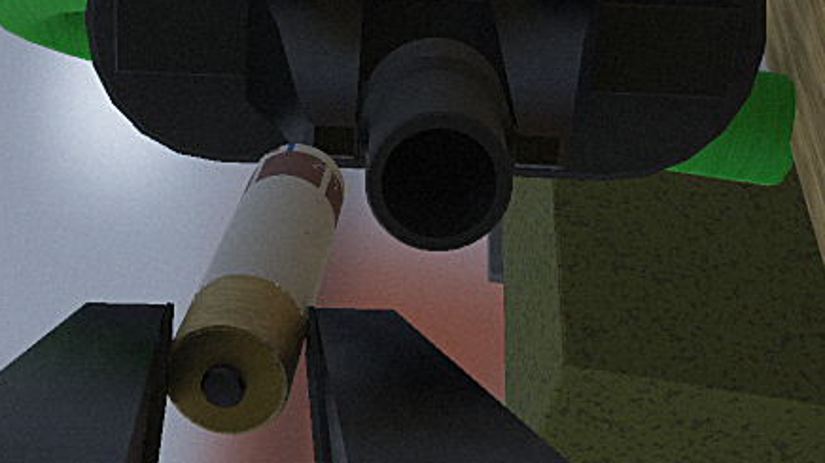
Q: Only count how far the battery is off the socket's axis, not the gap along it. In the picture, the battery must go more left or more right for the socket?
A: More right
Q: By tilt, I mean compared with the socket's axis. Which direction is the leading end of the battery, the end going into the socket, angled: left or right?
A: right
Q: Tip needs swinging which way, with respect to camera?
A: Away from the camera.
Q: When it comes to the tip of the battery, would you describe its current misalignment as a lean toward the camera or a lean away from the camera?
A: Toward
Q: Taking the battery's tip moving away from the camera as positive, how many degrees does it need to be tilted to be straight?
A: 4°
